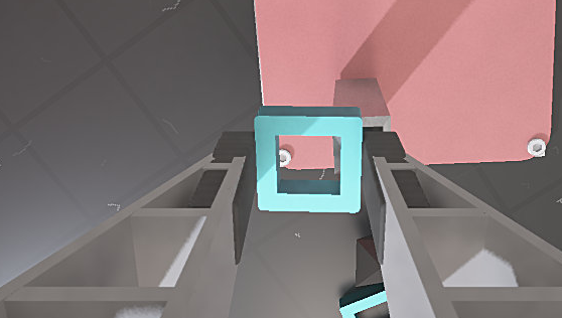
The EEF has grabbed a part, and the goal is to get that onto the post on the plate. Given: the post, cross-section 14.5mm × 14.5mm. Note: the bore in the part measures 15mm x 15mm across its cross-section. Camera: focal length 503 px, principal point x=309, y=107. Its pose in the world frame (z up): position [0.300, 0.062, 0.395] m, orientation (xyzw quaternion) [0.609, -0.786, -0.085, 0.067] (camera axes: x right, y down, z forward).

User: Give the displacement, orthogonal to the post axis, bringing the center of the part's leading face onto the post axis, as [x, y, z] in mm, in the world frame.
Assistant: [-2.2, -12.5, 0.9]
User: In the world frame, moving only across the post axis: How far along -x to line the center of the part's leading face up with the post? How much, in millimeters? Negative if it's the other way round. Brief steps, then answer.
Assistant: Move right ≈ 12.7 mm, along [-0.29, -0.96, 0.07]
Move farther from the camera ≈ -1.5 mm, along [-0.96, 0.29, -0.01]
x: 12.7 × -0.29 + -1.5 × -0.96 = -2.2 mm
Answer: 2.2
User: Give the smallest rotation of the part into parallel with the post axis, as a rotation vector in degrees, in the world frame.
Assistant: [1, 7, 0]
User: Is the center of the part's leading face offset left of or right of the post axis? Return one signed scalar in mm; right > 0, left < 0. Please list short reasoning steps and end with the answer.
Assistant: Leading end at x=310, y=152, post at x=362, y=147
Gap along the axis ≈ 1.6 mm
Pushed straight on, it lands at x=310, y=150
Its miss has a component of 51.6 px left
Scale that way ≈ 4.06 px/mm
Offset = 51.6 / 4.06 = 12.7 mm
Answer: -12.7
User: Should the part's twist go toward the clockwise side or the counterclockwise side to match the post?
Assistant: counterclockwise
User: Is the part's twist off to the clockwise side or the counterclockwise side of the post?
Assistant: clockwise
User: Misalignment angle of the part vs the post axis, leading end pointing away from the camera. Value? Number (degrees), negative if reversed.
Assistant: -7
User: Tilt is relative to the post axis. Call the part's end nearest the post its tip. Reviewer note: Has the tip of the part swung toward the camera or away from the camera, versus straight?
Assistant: The tip has swung 7° toward the camera.
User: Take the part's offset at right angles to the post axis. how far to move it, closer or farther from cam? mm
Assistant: closer, 1.5 mm
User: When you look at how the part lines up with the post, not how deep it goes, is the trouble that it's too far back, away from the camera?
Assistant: Yes
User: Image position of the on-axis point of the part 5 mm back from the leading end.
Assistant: x=308, y=161
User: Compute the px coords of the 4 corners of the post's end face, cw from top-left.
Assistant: x=339, y=128, x=383, y=126, x=384, y=167, x=342, y=168
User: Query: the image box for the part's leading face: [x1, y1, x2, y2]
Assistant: [258, 105, 361, 197]
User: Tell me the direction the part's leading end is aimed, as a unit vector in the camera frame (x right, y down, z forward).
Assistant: [0.06, -0.33, 0.94]
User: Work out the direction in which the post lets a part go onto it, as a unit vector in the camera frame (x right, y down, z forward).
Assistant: [0.07, -0.22, 0.97]
